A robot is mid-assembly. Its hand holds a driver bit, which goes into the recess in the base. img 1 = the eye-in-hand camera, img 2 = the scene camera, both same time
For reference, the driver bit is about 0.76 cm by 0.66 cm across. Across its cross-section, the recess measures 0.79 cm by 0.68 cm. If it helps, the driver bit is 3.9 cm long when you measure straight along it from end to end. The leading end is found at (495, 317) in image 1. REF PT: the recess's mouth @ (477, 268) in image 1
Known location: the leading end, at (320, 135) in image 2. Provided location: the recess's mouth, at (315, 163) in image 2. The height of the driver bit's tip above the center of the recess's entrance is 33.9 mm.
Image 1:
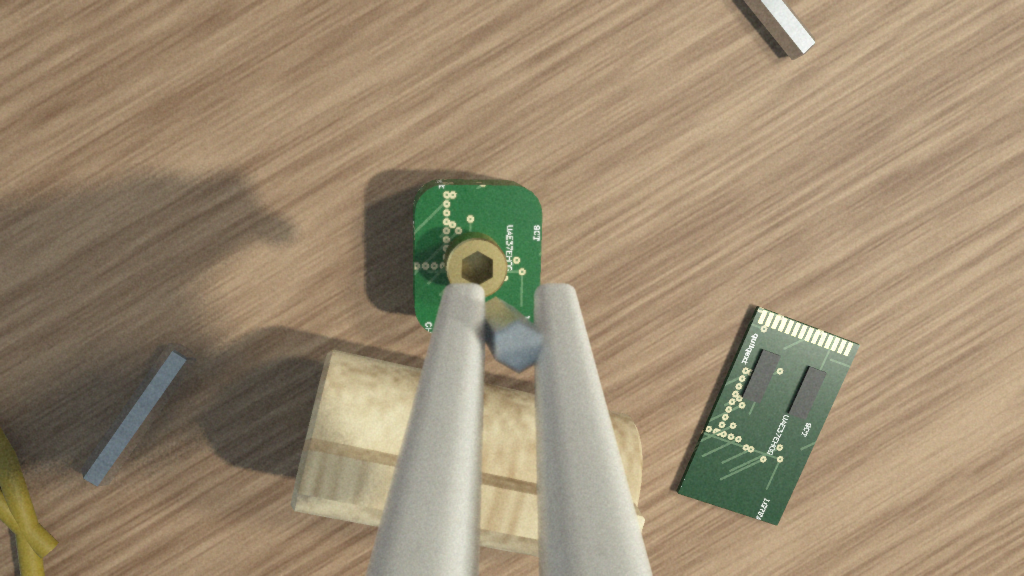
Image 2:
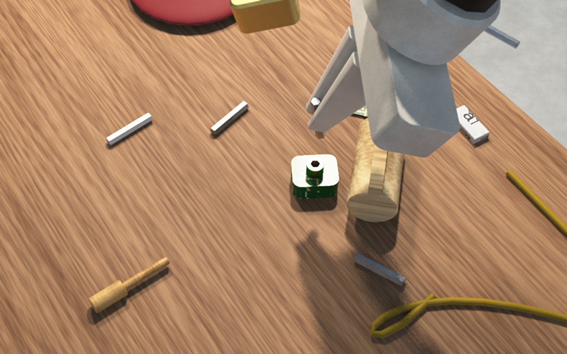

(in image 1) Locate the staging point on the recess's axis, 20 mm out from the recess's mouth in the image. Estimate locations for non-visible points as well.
(486, 286)
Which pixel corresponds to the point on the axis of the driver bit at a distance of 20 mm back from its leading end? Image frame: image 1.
(506, 330)
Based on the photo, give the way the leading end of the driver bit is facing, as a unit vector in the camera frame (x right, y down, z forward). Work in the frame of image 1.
[-0.10, -0.07, 0.99]
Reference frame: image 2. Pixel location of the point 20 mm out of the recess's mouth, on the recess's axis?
(316, 147)
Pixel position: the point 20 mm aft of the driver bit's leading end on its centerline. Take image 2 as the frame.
(318, 118)
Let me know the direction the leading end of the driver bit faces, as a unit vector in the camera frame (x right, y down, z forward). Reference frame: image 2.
[0.13, 0.54, 0.83]
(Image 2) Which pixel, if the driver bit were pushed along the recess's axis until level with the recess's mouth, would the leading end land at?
(319, 163)
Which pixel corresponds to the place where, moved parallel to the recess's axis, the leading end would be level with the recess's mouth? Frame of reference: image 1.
(478, 281)
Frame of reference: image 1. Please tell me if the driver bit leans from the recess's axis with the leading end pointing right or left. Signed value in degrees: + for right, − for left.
+1
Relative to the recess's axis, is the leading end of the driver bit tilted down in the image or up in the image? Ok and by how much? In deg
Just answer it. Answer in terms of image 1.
Down, 7°
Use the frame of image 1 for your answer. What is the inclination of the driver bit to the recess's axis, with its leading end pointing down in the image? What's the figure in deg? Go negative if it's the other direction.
+7
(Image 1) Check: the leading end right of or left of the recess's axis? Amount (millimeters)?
0 mm
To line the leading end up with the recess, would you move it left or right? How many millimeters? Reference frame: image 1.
0 mm
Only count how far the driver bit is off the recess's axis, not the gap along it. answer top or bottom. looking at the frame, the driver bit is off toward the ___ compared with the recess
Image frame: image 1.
bottom
